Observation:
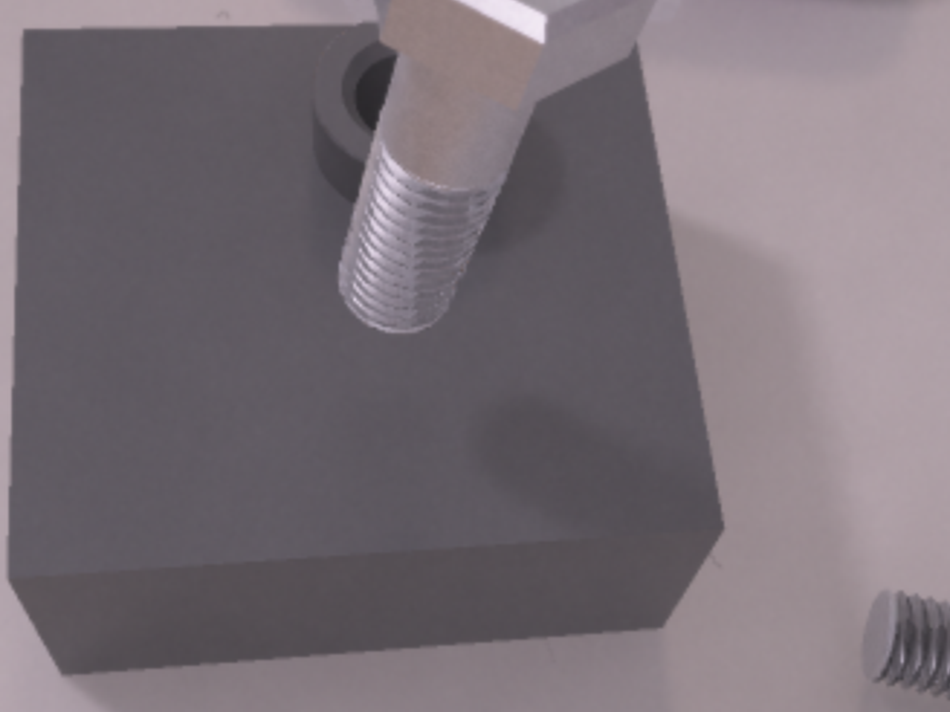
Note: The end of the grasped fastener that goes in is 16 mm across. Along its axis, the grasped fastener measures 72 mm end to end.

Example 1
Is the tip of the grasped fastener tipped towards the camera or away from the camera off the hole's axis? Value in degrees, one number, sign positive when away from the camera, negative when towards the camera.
0.1
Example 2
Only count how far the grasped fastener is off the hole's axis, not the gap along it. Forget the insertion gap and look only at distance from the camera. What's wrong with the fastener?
Too close to the camera.
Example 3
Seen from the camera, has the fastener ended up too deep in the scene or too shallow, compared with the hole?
Too shallow
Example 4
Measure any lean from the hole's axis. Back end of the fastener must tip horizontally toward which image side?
Left
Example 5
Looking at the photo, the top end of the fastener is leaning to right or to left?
right
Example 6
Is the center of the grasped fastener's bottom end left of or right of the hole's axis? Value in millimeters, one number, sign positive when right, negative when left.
0
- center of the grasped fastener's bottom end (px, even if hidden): [395, 284]
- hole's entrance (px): [411, 90]
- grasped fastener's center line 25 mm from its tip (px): [431, 182]
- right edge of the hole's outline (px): [467, 95]
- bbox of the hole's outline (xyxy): [355, 45, 467, 136]
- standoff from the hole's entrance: 11 mm
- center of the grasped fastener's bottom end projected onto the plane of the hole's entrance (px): [392, 324]
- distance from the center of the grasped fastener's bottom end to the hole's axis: 40 mm
